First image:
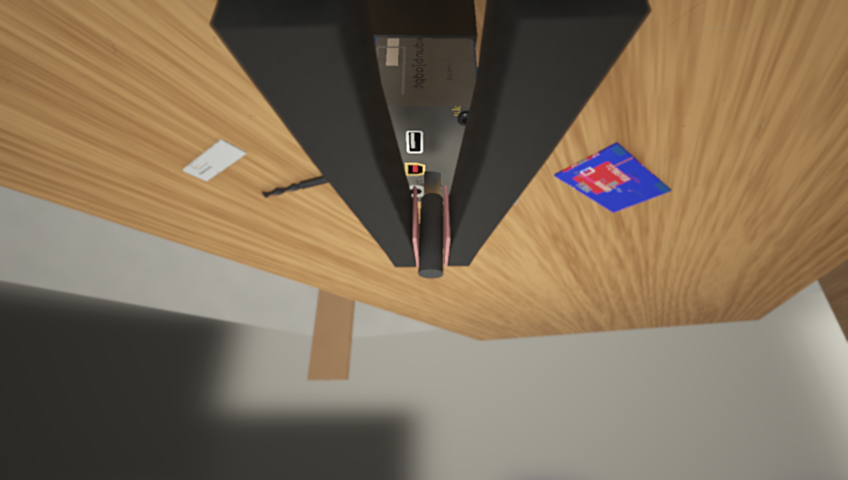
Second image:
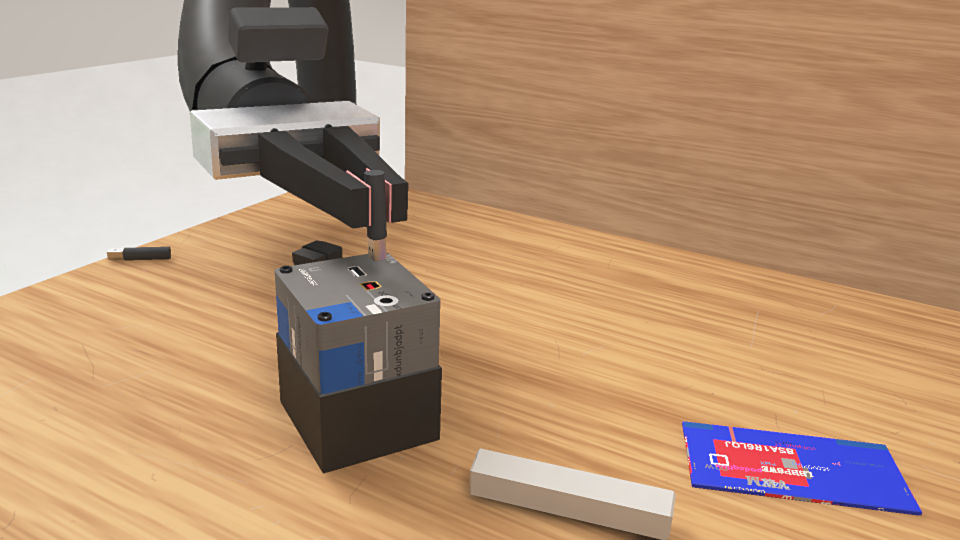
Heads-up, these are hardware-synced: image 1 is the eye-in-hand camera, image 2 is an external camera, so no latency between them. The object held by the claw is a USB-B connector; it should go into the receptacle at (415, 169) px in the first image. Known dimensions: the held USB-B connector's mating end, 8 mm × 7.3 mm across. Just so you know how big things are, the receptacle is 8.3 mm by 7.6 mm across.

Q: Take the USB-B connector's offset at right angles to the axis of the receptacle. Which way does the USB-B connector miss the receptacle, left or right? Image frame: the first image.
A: right

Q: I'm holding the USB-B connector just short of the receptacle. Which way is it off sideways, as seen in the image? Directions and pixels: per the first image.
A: Right.

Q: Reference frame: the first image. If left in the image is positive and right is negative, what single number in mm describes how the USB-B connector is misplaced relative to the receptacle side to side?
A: -8.0 mm

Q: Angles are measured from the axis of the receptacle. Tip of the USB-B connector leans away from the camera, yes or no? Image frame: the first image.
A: Yes

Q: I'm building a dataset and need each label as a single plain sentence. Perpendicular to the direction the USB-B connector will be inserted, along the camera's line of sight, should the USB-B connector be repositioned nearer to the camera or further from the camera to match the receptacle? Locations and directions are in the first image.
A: It should be repositioned further from the camera.
